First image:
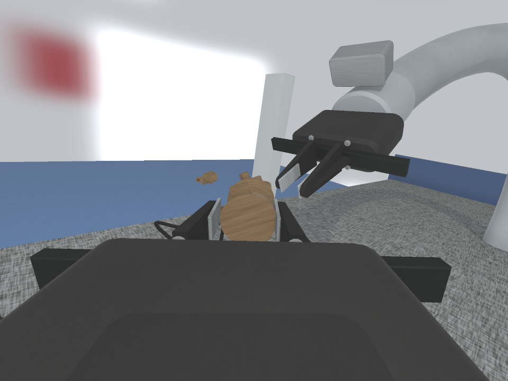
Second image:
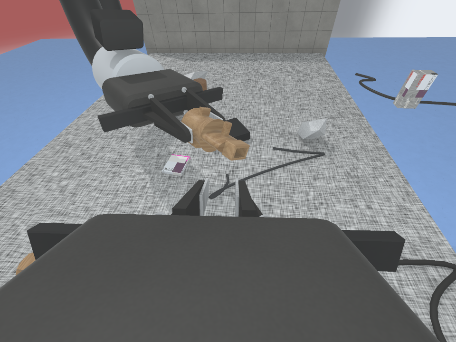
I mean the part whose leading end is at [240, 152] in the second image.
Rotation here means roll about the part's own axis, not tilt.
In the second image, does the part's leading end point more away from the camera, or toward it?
toward
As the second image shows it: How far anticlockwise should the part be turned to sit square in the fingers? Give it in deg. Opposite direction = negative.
19.2
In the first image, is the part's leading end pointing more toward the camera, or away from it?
away
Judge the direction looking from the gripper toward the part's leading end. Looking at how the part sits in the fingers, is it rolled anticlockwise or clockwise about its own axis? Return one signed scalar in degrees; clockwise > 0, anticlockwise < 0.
-19.2
